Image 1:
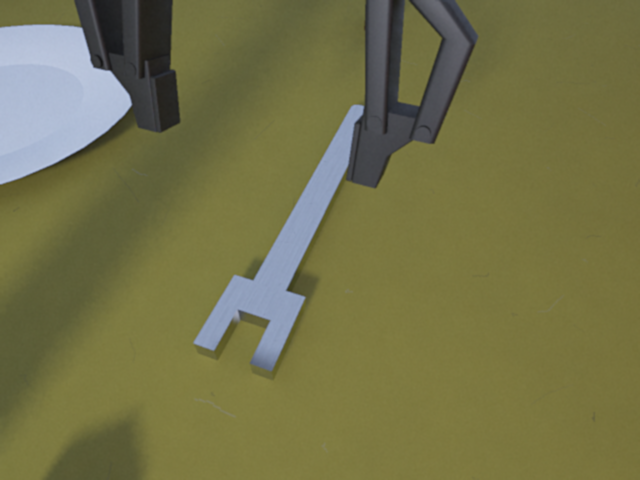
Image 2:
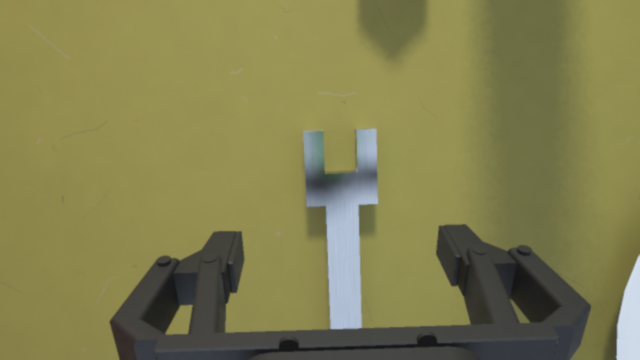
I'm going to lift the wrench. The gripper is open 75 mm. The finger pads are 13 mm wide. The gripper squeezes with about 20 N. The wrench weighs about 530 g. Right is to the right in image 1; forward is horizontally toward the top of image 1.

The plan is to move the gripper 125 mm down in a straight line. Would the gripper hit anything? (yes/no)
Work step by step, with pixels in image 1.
Path of the gripper's tip: (256, 149) to (278, 318)
Height above the table: 117 mm to -8 mm
After 116 mm, a finger hits the table at (346, 325).
Answer: yes
